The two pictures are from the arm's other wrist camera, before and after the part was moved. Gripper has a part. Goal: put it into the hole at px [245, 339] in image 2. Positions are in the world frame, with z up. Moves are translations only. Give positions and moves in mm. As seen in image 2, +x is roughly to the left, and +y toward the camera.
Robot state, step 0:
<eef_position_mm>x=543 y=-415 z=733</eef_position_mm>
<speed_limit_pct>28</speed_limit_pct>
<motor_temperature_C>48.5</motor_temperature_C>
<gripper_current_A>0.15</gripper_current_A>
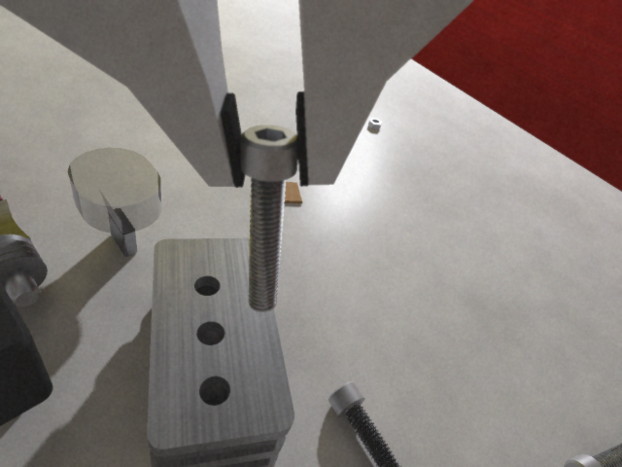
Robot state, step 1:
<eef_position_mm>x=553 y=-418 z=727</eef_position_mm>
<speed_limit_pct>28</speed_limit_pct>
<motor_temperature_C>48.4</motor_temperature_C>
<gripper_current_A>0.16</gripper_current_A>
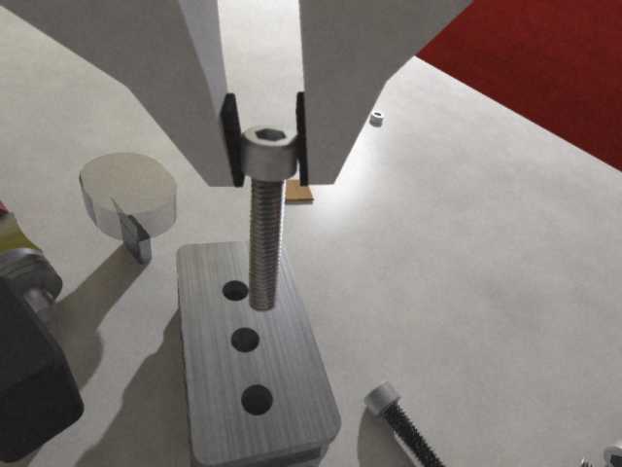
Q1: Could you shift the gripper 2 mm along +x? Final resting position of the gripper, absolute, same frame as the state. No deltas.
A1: x=555 y=-418 z=727

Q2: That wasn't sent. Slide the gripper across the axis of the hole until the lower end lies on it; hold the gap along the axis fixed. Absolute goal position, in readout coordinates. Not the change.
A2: x=556 y=-421 z=727

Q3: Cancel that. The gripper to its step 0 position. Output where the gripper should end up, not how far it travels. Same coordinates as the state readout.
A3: x=543 y=-415 z=733

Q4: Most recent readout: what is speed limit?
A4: 28%
